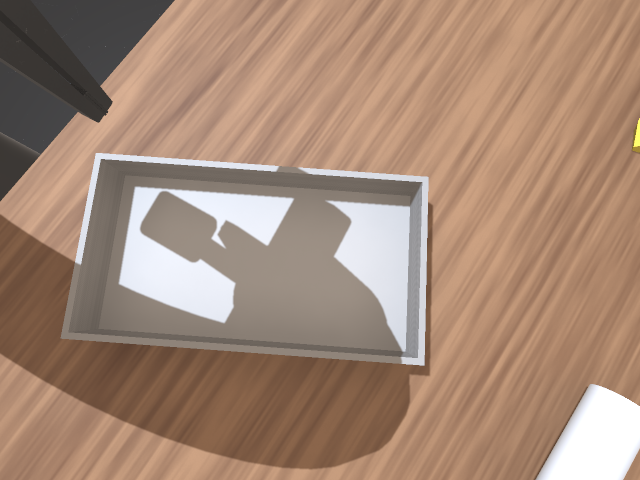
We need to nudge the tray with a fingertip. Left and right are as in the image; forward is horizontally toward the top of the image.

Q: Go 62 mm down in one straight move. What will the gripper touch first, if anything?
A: Nothing
